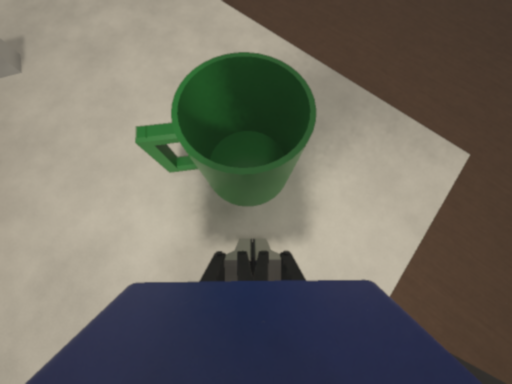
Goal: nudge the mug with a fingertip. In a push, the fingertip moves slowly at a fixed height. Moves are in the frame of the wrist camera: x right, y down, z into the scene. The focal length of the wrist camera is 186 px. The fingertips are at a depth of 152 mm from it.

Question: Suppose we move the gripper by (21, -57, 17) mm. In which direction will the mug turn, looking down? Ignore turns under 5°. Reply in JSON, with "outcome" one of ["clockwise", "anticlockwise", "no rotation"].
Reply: {"outcome": "anticlockwise"}
